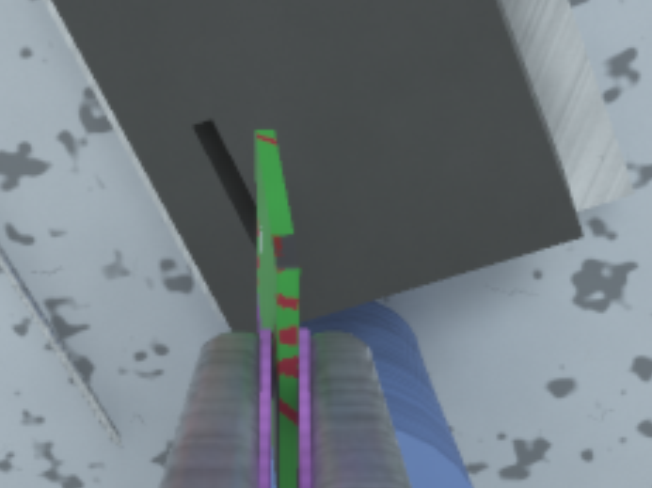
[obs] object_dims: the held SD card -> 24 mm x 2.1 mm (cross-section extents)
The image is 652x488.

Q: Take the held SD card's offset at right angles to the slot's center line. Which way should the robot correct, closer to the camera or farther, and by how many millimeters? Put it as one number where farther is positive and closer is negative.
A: +5.3 mm
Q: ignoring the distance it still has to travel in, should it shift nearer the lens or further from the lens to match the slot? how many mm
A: further from the lens, 5.3 mm
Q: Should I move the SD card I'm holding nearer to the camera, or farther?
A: I should move it farther.
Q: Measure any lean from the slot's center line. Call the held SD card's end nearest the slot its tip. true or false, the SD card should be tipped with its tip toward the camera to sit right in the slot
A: true
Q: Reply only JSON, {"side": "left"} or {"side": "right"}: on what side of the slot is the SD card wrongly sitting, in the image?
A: {"side": "right"}
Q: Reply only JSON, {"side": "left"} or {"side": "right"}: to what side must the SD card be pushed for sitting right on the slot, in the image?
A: {"side": "left"}
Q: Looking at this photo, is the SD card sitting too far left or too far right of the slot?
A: It's sitting too far right.
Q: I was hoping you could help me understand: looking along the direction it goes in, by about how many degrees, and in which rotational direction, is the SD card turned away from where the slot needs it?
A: 22.9° clockwise
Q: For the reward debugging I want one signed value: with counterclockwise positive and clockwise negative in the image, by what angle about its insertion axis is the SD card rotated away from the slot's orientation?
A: -22.9°
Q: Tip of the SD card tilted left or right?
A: Left
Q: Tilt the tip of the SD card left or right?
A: Right
